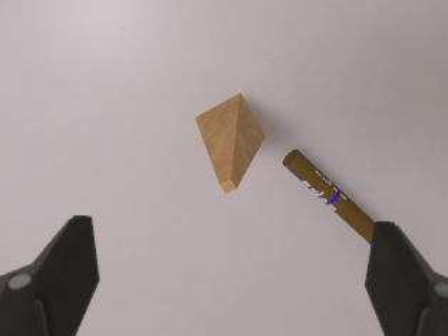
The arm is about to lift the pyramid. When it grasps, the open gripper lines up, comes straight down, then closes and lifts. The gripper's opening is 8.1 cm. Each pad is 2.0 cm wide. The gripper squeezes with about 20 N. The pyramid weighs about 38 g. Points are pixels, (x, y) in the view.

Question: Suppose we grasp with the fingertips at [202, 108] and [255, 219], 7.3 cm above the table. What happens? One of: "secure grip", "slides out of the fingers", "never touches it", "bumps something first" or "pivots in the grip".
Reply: secure grip
